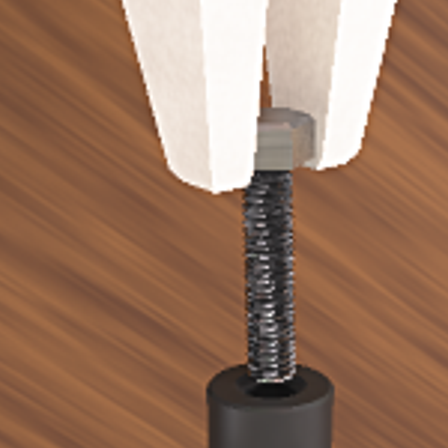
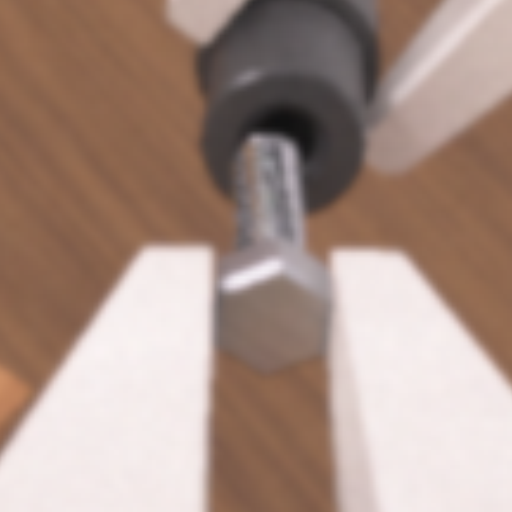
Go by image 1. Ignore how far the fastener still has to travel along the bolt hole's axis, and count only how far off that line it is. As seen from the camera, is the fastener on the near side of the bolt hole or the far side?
far

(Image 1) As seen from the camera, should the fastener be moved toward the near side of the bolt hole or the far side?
near

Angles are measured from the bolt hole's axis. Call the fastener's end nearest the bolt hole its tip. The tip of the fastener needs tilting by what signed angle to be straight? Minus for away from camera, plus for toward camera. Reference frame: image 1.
+2°

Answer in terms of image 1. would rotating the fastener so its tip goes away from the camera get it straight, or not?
no

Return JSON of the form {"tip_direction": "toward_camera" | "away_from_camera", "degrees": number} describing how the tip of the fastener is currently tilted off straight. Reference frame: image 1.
{"tip_direction": "away_from_camera", "degrees": 2}

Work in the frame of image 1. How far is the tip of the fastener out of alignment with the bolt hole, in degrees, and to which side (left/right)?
2 degrees, right

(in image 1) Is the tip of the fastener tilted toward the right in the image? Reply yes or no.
yes

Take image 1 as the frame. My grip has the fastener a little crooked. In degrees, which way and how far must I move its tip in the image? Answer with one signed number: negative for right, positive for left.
2°
